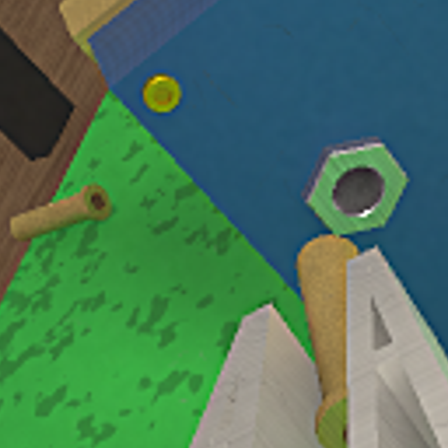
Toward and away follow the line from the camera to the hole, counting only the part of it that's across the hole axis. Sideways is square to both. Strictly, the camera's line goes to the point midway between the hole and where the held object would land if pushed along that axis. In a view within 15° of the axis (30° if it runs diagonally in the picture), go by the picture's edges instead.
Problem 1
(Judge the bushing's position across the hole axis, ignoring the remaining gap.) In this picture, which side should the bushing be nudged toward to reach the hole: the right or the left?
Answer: It should be nudged toward the right.
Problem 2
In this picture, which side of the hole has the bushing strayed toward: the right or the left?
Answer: It has strayed toward the left.
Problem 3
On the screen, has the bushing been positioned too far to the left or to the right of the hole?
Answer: It has been positioned too far to the left.
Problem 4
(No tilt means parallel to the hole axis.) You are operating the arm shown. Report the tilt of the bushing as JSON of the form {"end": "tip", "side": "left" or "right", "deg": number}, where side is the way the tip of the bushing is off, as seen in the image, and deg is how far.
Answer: {"end": "tip", "side": "right", "deg": 10}
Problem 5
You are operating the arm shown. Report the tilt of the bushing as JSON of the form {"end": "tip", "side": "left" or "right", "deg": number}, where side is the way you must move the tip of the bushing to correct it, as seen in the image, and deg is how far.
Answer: {"end": "tip", "side": "left", "deg": 10}
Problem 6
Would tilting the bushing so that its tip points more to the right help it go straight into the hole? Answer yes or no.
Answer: no
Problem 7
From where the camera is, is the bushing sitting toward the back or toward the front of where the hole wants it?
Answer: front
